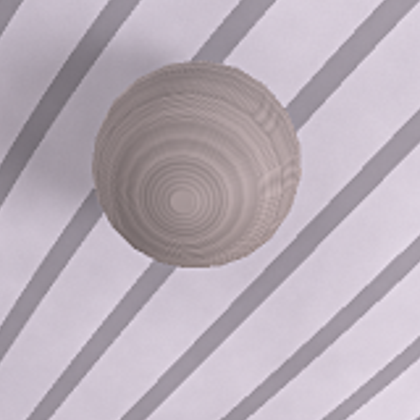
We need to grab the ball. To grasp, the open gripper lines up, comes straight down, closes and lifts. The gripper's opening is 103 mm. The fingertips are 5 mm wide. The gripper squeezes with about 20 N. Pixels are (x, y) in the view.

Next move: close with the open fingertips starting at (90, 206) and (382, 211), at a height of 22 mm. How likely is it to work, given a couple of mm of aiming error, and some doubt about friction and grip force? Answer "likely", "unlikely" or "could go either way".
could go either way
